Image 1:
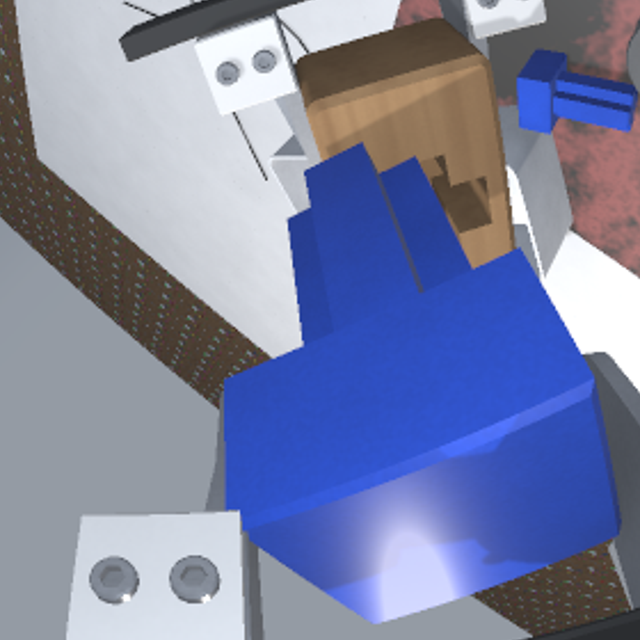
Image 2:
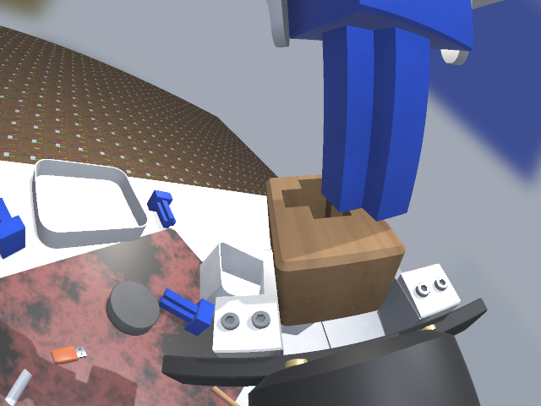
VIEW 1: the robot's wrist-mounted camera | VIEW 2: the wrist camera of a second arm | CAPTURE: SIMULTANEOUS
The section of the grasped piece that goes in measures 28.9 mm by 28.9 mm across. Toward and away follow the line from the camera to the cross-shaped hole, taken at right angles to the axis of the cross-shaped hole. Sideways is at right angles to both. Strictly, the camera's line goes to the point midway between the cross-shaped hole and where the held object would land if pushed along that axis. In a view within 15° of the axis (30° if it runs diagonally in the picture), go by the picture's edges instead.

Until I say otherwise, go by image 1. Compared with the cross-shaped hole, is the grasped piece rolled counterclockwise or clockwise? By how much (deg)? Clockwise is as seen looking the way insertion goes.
Counterclockwise, 11°
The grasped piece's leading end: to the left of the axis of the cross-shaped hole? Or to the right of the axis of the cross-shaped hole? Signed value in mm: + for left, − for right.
12
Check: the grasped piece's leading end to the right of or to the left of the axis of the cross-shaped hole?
Left
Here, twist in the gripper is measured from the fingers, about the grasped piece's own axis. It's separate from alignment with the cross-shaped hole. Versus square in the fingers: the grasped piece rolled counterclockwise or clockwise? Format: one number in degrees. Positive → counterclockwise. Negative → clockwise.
26
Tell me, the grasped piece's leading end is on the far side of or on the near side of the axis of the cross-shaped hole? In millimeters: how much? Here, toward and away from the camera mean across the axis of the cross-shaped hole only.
Near side, 11 mm
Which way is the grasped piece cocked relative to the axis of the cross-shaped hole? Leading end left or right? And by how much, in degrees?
0°
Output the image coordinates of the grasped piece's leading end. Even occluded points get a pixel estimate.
[362, 207]
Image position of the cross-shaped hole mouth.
[427, 218]
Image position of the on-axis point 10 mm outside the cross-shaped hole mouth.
[439, 244]
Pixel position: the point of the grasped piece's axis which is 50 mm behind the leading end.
[418, 390]
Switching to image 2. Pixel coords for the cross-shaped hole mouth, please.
[321, 195]
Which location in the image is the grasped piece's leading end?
[365, 197]
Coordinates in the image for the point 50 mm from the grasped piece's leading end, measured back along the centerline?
[377, 43]
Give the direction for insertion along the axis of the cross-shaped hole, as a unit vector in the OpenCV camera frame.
[0.05, 0.86, 0.51]
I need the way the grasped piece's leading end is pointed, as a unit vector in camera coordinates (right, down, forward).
[0.05, 0.86, 0.51]
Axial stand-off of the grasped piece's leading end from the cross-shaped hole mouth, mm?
3 mm
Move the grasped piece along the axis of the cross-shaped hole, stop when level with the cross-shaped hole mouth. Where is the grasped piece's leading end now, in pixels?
[364, 206]
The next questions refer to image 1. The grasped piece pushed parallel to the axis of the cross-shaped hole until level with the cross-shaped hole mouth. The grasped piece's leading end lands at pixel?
[359, 199]
